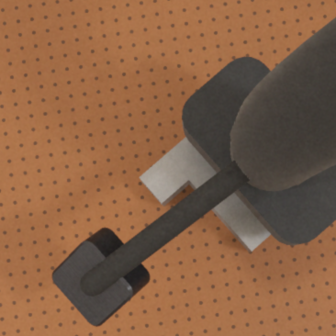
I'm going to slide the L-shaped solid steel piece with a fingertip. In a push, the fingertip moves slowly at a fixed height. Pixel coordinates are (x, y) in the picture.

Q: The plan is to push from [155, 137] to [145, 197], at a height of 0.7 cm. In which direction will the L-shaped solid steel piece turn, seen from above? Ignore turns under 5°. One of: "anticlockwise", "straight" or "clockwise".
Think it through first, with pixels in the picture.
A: In the picture, it goes mostly down.
The center of mass is at [208, 190].
The push's line passes left of the center of mass.
Pushing down, left of the center of mass, turns it counterclockwise.
Answer: anticlockwise
